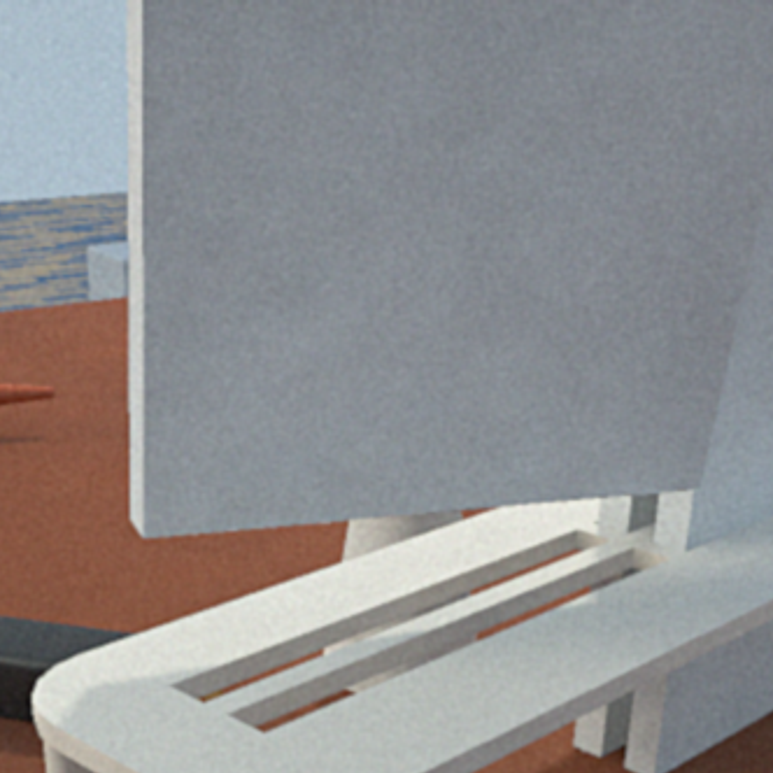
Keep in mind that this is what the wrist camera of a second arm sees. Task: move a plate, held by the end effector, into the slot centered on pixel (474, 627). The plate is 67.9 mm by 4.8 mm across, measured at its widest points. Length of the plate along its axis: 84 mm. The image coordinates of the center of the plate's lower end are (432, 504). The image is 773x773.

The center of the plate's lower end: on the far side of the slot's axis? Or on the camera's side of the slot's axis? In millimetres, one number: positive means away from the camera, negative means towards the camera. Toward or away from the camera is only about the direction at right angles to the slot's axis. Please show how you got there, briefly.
Lower end at (432, 504), slot at (474, 627)
Gap along the axis ≈ 11.9 mm
Pushed straight in, it lands at (427, 603)
Its miss has a component of 21.8 px away from the camera
Scale that way ≈ 3.45 px/mm
Offset = 21.8 / 3.45 = 6.3 mm
So: +6.3
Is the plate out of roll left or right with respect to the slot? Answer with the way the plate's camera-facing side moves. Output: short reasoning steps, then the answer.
Across its lower end, its midline runs from (136, 529) to (688, 482)
Matched to the slot, that would run from (199, 581) to (613, 444)
So it's rolled about 23° left
So: left
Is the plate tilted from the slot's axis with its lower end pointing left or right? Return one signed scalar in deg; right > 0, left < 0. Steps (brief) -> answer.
Lower end at (432, 504)
30 mm back along its center line: (465, 222)
If it were straight, that would be at (445, 217)
The difference has a component of 20.0 px right
At about 9.93 px/mm, that's 20.0 / 9.93 = 2.0 mm
Its back end leans asin(2.0 / 30) = 4° that way, so its lower end points left
So: -4
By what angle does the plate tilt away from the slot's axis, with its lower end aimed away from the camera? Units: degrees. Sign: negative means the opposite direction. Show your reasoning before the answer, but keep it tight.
If it were straight, the plate would be seen about 71° from end-on
It's seen about 68° from end-on
Its back end leans 71 - 68 = 3° towards the camera, so its lower end points away from the camera
So: +3
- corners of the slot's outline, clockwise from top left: (225, 714), (633, 547), (670, 558), (264, 733)
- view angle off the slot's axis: 67°
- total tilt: 5°
